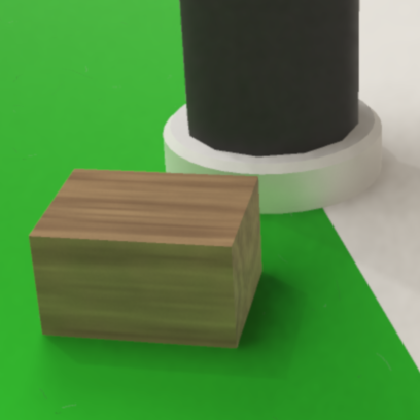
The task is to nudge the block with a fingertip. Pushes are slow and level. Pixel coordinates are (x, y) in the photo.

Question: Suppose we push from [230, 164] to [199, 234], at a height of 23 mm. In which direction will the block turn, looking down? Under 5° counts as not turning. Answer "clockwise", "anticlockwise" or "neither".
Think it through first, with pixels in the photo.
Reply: In the photo, it goes mostly down.
The center of mass is at [151, 254]. Projected to the push's height, it's at [150, 242].
The push's line passes right of the center of mass.
Pushing down, right of the center of mass, turns it clockwise.
Answer: clockwise
